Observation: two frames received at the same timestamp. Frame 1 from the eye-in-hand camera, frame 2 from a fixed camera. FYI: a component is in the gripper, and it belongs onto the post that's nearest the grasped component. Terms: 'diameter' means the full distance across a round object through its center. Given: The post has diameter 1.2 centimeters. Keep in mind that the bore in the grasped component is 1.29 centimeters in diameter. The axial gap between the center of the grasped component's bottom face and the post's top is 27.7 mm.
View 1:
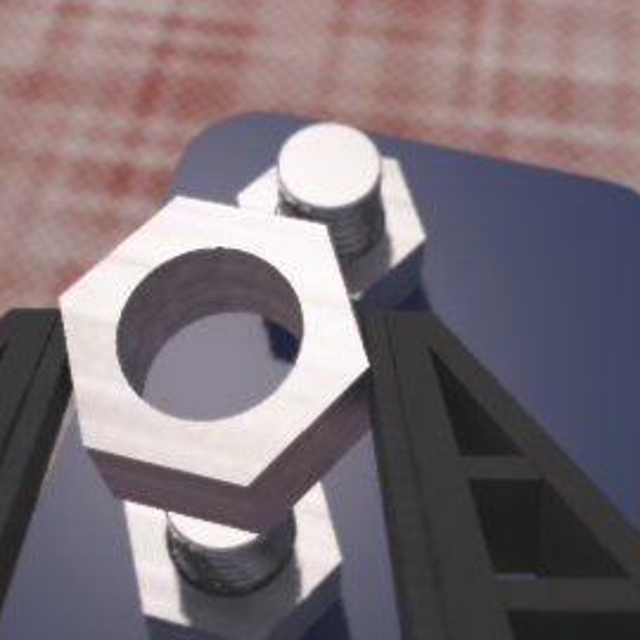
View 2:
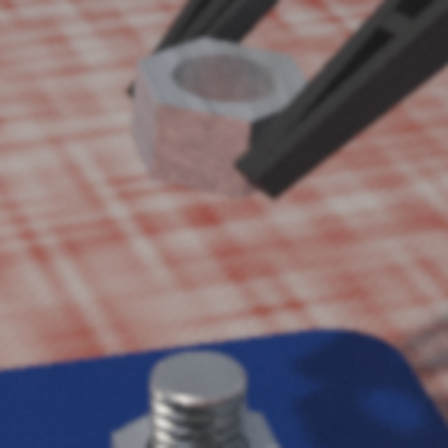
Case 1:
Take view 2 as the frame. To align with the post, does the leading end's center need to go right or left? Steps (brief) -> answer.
Leading end at (218, 154), post at (198, 374)
Gap along the axis ≈ 27.7 mm
Pushed straight on, it lands at (216, 356)
Its miss has a component of 18.2 px right
Scale that way ≈ 8.14 px/mm
Offset = 18.2 / 8.14 = 2.2 mm
=> left
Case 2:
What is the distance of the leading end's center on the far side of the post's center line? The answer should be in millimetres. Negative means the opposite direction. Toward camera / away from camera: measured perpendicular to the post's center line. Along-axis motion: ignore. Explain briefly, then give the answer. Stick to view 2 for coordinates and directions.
View 2: leading end at (218, 154), post at (198, 374)
View 1: leading end at (229, 391), post at (223, 488)
Let g be the gap along the axis, d the offset away from view 2's camera, and s the offset to the right in view 2
s ≈ 2.2 mm
In view 2 it looks 25.8 mm out along the axis: 0.85 g + 0.52 d = 25.8
In view 1 it looks 6.6 mm out along the axis: 0.39 g - 0.61 d - 0.69 s = 6.6
Solving: g = 27.7 mm, d = 4.4 mm
=> 4.4
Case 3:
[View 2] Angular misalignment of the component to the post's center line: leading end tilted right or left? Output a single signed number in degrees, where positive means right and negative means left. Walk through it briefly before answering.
Leading end at (218, 154)
10 mm back along its center line: (225, 79)
If it were straight, that would be at (219, 78)
The difference has a component of 6.3 px right
At about 8.47 px/mm, that's 6.3 / 8.47 = 0.7 mm
Its rear end leans asin(0.7 / 10) = 4° that way, so its leading end points left
=> -4
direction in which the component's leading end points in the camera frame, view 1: [0.09, 0.60, 0.80]
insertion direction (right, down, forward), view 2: [-0.02, 0.94, 0.35]
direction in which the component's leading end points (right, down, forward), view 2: [-0.09, 0.92, 0.37]
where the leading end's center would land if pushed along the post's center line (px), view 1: (250, 531)
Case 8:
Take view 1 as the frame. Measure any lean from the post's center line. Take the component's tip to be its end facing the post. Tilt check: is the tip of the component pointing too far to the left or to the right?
right
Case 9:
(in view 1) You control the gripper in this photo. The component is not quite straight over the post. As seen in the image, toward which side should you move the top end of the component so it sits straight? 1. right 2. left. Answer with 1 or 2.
1
